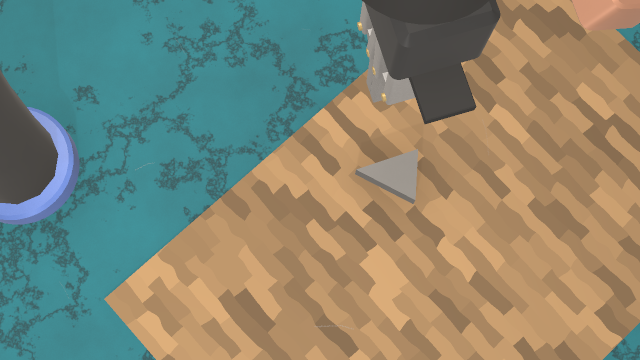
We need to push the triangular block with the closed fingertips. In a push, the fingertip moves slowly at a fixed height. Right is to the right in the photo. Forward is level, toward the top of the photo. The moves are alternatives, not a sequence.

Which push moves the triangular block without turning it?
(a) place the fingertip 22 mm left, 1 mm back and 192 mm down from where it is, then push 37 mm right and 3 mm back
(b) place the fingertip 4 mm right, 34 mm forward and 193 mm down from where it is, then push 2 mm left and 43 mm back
(a)

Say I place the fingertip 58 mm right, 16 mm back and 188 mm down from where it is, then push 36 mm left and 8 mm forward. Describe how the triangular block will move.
It slides, and turns clockwise by about 30° (seen from above).

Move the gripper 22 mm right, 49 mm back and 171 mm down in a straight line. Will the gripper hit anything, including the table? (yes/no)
no

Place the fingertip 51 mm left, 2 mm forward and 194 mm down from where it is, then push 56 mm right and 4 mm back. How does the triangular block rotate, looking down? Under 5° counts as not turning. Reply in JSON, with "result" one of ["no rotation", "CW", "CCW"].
{"result": "no rotation"}

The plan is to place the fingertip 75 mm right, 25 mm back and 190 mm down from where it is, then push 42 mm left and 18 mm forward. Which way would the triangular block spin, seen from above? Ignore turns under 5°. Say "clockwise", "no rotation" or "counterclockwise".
no rotation

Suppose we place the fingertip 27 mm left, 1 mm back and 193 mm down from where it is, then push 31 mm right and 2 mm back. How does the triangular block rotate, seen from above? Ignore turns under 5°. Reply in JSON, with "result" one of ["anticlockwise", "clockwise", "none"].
{"result": "none"}

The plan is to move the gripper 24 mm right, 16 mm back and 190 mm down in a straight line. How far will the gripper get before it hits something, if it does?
About 187 mm

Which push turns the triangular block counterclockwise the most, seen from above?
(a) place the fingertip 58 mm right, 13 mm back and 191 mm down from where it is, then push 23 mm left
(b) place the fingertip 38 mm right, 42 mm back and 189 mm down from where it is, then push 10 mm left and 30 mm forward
(b)

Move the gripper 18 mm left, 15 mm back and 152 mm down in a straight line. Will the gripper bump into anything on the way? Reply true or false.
false

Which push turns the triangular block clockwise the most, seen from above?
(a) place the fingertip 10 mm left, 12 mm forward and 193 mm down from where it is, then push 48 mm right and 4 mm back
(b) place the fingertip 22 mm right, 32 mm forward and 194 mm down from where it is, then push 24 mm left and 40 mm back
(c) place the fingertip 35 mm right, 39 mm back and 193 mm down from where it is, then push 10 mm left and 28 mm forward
(a)

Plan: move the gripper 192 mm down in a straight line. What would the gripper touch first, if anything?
The triangular block
